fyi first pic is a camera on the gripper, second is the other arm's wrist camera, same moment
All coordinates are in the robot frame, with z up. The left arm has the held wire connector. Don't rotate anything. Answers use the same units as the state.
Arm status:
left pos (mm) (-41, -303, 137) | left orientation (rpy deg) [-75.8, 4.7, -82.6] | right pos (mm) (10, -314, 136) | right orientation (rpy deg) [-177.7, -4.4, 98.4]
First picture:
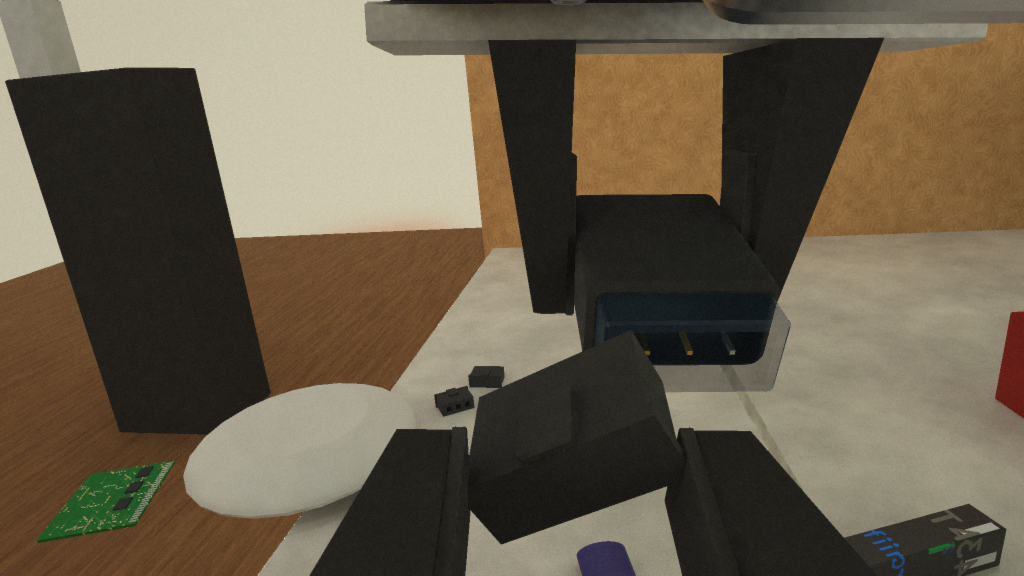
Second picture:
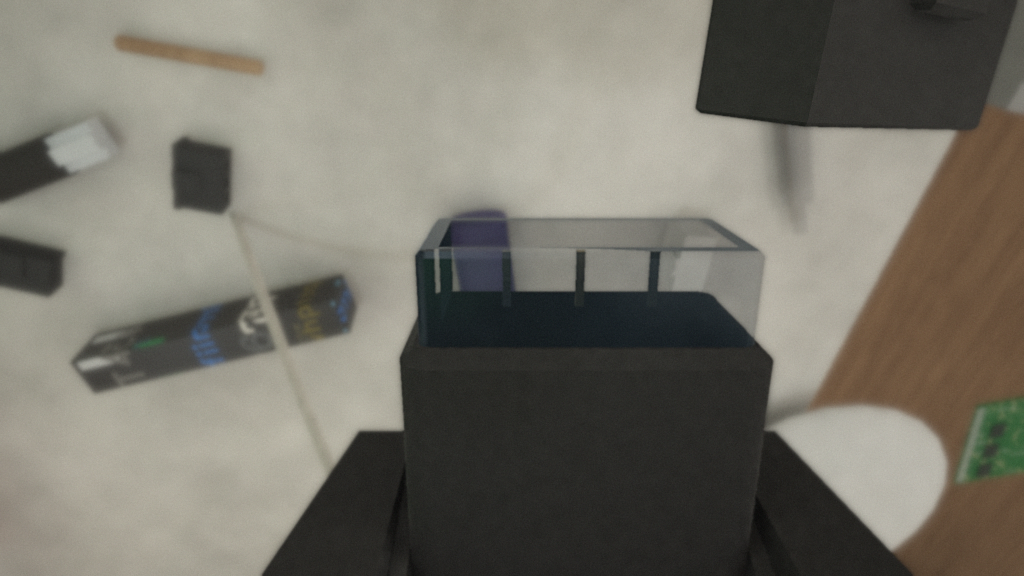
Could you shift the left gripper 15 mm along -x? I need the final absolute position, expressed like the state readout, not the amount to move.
(-56, -303, 137)
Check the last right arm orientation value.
[-177.7, -4.4, 98.4]
